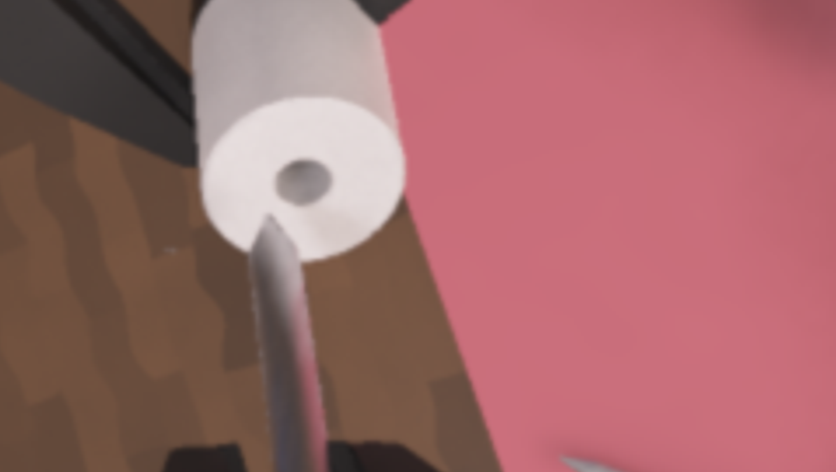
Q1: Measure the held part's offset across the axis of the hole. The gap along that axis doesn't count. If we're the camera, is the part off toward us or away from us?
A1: toward us
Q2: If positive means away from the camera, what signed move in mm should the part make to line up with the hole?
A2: +2 mm
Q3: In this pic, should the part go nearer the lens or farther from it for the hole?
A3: Farther
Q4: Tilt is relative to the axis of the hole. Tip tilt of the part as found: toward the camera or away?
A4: As found, the tip is tilted 5° away from the camera.
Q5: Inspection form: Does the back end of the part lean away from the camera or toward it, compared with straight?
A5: The back end leans 5° toward the camera.
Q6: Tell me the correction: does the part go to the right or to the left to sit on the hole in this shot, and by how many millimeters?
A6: To the right, 4 millimeters
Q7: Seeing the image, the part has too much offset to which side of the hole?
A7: The left
